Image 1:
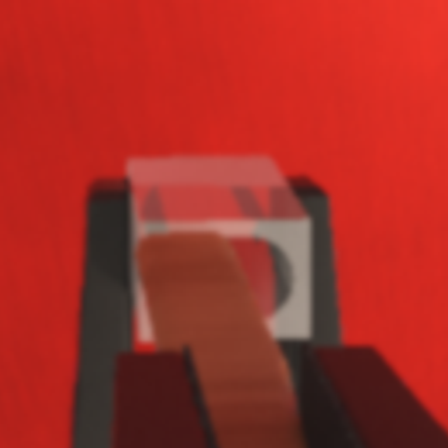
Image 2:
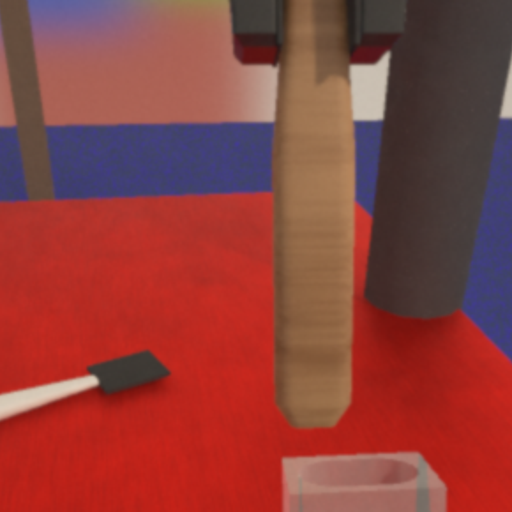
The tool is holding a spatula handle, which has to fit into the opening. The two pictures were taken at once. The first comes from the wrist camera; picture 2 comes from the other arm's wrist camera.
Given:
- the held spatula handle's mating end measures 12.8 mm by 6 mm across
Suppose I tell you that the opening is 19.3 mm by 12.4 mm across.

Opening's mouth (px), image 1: x=224, y=280
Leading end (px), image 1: x=180, y=244
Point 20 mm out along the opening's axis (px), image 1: x=243, y=332
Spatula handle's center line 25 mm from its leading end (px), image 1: x=202, y=310
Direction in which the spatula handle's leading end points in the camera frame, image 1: [-0.05, -0.11, 0.99]
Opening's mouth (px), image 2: x=358, y=471
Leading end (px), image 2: x=312, y=424
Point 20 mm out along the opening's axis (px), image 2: x=358, y=349
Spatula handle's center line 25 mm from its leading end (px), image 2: x=313, y=274
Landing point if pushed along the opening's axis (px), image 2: x=313, y=459
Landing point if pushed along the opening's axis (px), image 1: x=176, y=231
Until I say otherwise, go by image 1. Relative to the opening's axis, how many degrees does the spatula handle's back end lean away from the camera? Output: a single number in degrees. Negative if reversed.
1
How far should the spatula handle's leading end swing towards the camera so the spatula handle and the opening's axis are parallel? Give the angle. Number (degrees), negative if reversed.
-1
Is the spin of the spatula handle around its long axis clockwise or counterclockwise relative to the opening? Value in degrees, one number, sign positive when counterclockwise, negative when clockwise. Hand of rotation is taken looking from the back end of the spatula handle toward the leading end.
0
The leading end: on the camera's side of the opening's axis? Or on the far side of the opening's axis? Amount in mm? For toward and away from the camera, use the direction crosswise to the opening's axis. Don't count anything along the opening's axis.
9 mm to the camera's side
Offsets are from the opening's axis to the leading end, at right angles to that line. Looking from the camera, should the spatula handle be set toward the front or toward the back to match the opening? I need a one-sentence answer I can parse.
It should be set toward the back.
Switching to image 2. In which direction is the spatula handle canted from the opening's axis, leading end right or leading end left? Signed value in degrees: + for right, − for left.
-1
